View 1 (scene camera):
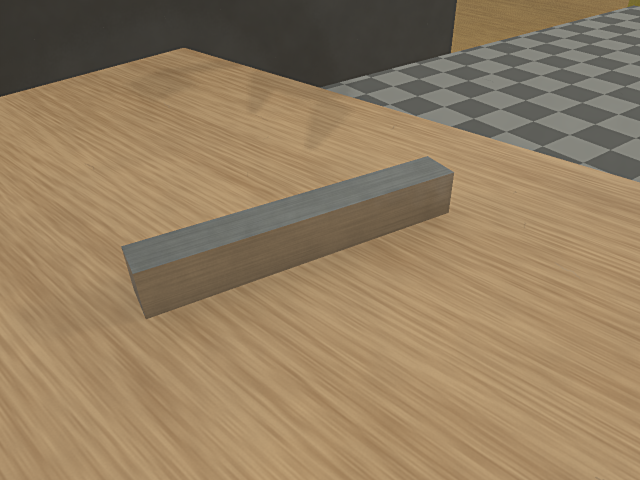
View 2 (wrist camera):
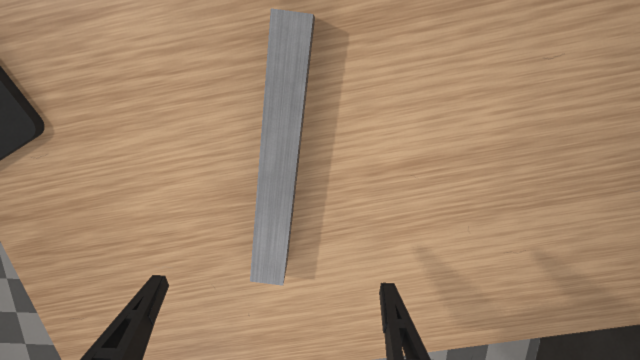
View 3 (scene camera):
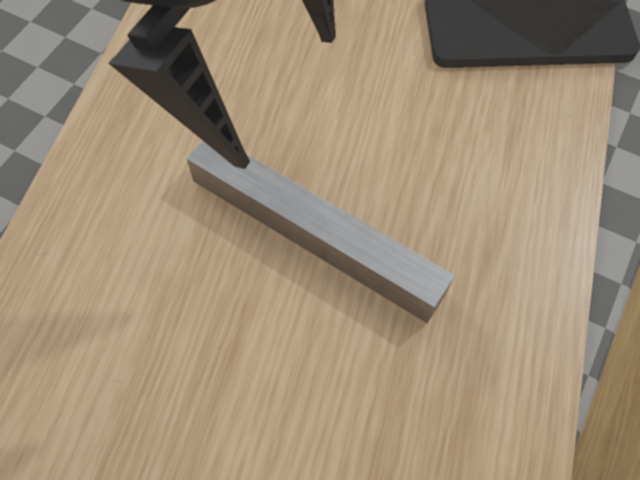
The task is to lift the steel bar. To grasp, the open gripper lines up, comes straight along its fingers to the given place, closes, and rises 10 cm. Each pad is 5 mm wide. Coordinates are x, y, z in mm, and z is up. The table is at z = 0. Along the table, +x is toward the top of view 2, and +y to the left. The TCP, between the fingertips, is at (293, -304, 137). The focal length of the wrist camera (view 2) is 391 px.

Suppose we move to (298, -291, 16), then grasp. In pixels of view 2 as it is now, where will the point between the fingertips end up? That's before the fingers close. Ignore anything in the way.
(280, 159)

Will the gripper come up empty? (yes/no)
no

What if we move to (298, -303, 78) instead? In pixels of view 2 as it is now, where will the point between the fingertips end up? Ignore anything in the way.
(288, 198)

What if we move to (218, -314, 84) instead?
(314, 347)

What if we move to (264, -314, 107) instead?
(310, 301)

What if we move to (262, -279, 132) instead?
(208, 346)
